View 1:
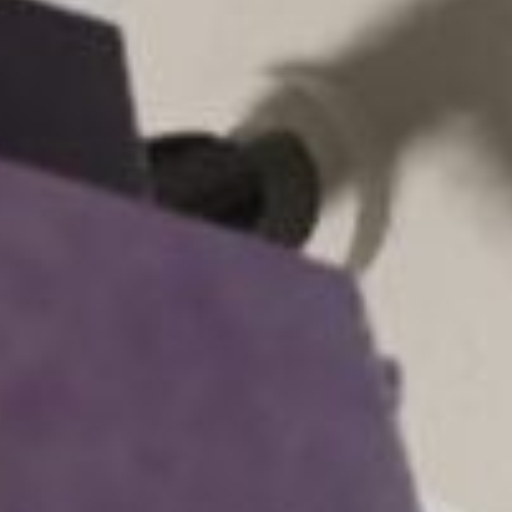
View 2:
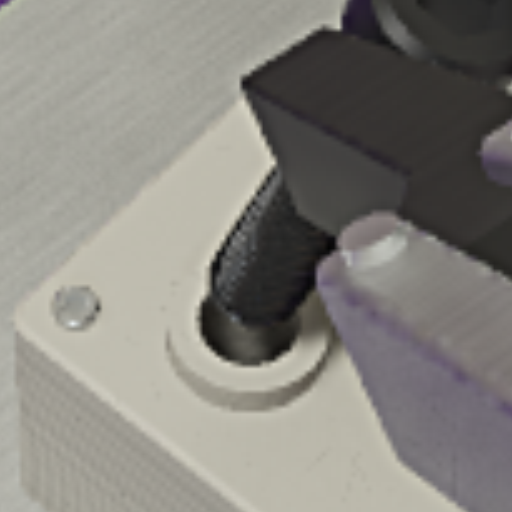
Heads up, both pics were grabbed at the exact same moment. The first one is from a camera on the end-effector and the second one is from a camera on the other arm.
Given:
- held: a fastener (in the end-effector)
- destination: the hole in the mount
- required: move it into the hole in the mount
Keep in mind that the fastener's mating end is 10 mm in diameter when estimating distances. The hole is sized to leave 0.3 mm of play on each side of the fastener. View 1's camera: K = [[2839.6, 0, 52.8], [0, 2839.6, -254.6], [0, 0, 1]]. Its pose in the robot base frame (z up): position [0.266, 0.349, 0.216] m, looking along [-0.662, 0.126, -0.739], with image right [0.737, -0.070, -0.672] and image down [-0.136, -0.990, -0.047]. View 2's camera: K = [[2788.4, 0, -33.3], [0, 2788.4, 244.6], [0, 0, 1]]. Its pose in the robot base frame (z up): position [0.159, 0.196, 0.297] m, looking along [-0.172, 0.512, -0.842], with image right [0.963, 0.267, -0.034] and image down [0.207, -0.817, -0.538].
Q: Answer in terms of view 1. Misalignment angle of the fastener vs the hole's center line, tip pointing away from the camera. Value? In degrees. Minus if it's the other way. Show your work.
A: If it were straight, the fastener would be seen about 40° from end-on
It's seen about 24° from end-on
Its back end leans 40 - 24 = 16° nearer to the camera, so its tip points further from the camera
=> +16
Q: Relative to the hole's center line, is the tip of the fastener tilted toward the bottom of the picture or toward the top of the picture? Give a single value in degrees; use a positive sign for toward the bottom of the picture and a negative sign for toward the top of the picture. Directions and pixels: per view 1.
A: -2
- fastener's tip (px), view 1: (203, 199)
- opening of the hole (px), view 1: (263, 192)
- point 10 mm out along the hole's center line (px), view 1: (172, 202)
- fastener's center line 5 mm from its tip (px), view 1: (174, 205)
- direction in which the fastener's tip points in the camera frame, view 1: [0.45, 0.07, 0.89]
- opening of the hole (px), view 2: (249, 321)
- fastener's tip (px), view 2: (253, 286)
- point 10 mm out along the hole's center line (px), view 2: (254, 268)
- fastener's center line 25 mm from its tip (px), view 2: (338, 166)
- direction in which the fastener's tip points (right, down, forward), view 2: [-0.22, 0.45, 0.86]
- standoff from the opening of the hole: 6.8 mm
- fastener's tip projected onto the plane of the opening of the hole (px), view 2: (249, 321)
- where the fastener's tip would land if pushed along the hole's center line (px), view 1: (263, 192)
